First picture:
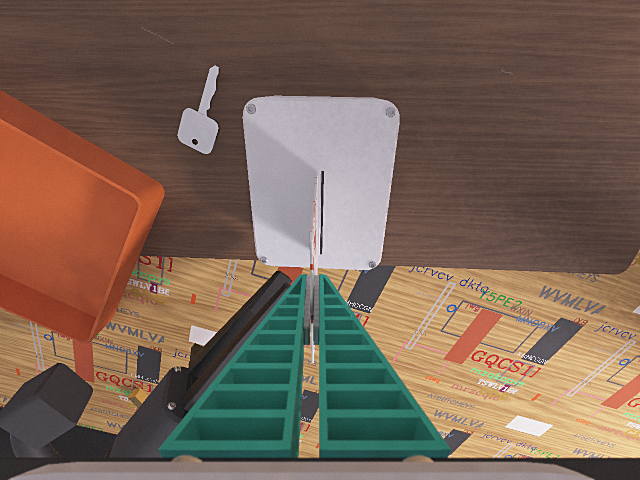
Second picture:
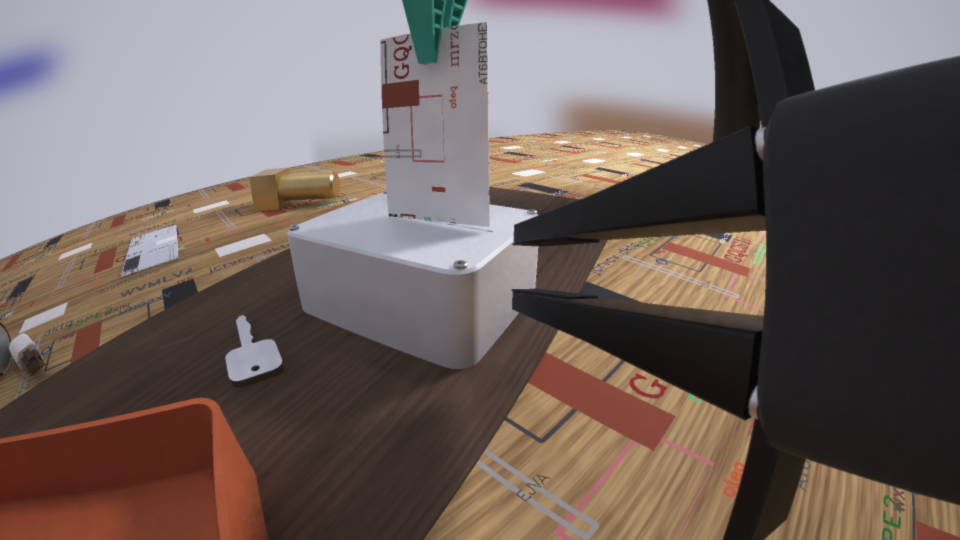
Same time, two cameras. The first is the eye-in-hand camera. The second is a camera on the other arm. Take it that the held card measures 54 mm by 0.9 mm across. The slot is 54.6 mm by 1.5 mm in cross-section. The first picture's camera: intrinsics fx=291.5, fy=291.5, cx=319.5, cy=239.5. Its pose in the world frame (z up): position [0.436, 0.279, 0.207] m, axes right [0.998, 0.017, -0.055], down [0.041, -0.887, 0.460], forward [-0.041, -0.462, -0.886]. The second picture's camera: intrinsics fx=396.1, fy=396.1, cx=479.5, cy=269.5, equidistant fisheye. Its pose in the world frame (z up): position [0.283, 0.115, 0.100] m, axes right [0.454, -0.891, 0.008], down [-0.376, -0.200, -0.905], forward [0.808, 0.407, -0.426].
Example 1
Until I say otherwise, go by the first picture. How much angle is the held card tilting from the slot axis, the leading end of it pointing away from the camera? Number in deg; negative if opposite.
+3
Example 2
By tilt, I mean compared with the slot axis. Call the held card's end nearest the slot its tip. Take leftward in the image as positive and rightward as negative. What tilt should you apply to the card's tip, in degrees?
-2°
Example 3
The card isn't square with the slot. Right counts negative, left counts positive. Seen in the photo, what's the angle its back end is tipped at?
-2°
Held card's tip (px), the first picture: (317, 216)
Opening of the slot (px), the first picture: (321, 215)
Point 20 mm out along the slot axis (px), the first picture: (319, 229)
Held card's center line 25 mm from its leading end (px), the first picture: (316, 232)
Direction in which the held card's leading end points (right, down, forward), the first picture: [0.01, -0.42, 0.91]
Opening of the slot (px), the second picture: (438, 222)
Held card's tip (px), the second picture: (435, 221)
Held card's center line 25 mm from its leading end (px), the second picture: (433, 166)
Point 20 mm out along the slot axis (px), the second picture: (437, 179)
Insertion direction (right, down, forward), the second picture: [-0.01, 0.90, 0.43]
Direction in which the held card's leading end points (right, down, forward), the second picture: [0.01, 0.93, 0.37]
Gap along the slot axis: 1 mm
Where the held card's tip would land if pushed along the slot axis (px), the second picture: (435, 223)
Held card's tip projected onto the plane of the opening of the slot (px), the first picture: (317, 215)
